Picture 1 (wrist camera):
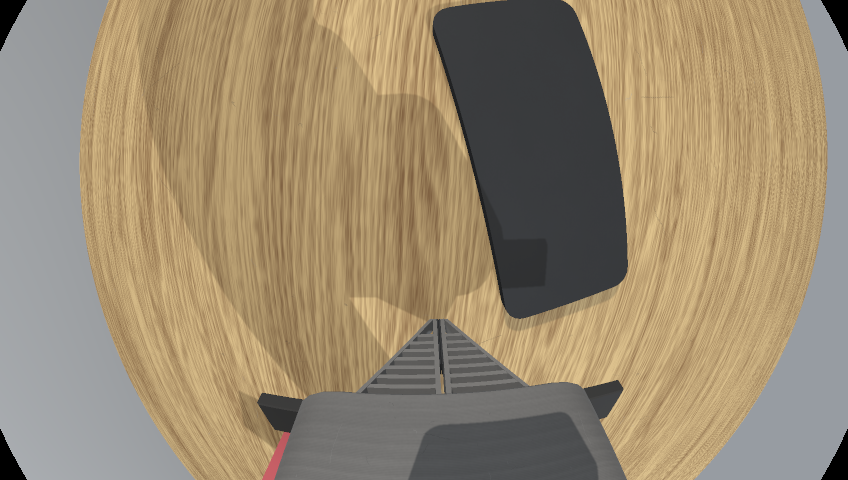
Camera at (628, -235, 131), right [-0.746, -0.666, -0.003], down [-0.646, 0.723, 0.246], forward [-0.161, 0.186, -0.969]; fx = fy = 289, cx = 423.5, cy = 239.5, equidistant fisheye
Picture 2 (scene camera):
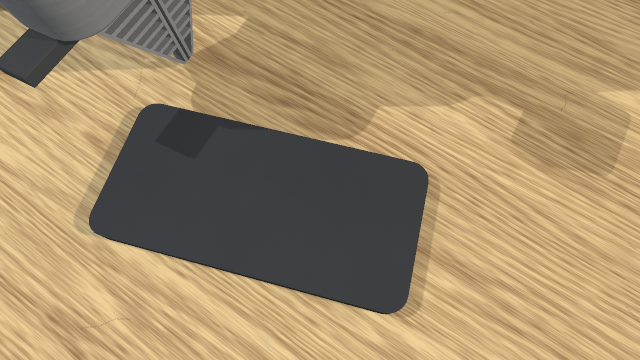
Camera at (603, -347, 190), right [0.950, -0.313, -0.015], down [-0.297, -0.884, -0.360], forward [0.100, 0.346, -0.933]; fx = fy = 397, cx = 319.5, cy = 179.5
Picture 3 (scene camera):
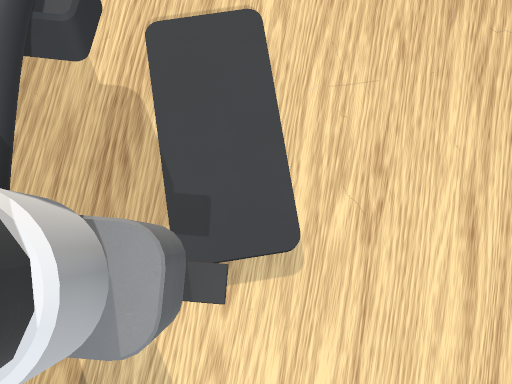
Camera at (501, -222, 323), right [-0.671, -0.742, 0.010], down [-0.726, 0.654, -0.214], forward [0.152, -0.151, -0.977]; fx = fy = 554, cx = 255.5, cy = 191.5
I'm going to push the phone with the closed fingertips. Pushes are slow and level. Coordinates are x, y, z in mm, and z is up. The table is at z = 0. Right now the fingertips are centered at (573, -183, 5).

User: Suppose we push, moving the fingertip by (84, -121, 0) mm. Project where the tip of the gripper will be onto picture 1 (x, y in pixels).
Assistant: (478, 24)

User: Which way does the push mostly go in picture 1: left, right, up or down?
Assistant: up

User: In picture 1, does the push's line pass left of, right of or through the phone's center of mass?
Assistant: Left of it

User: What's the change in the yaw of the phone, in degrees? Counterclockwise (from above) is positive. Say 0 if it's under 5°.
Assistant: -14

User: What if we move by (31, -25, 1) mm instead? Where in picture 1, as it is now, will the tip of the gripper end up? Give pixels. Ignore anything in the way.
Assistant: (426, 251)
